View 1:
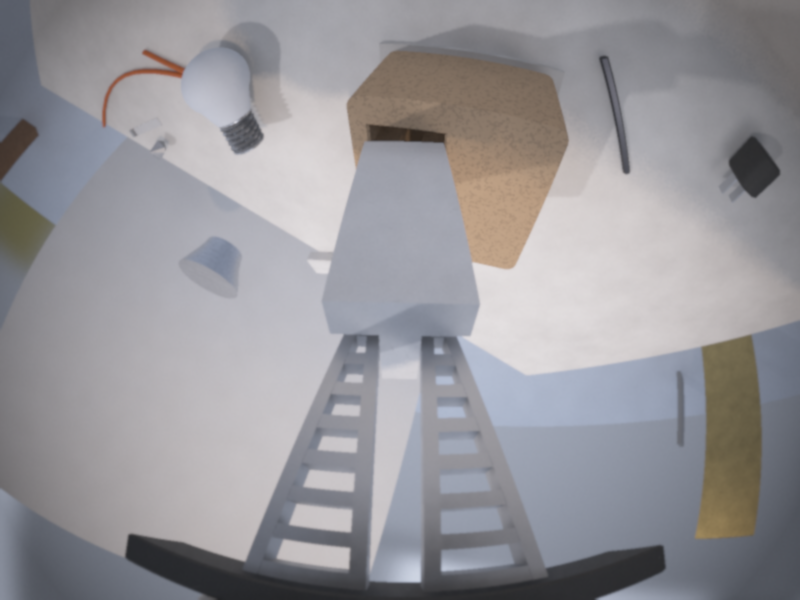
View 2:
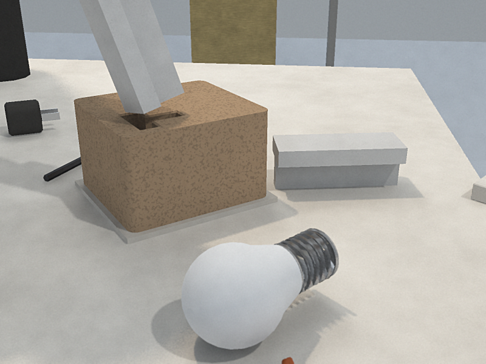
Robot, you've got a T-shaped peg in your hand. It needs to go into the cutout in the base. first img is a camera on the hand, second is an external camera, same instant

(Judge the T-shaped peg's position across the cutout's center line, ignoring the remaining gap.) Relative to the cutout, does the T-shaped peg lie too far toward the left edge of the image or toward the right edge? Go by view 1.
It lies too far toward the right edge.
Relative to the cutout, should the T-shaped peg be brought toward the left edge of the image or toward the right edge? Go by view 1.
It should be brought toward the left edge.
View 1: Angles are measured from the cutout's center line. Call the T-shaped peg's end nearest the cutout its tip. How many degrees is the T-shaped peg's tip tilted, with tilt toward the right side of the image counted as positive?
-9°
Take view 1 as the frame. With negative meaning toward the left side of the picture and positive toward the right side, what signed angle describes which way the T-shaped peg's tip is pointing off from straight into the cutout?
-9°
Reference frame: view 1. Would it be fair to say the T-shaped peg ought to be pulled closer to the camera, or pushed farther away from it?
pulled
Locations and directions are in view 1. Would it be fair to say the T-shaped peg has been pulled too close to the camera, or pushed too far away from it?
pushed
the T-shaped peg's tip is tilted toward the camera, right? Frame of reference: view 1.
no
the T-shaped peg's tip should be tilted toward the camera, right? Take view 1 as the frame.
yes
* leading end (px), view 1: [403, 175]
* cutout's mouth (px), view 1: [406, 159]
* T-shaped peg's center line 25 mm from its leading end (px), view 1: [402, 206]
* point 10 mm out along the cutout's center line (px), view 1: [400, 173]
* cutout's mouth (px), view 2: [155, 117]
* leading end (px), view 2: [158, 102]
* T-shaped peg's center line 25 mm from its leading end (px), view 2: [142, 62]
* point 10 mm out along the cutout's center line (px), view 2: [154, 101]
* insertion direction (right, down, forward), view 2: [0.00, 0.91, 0.41]
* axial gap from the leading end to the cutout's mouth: 8.4 mm
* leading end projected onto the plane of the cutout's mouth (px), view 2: [159, 116]
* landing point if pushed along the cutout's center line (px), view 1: [408, 164]
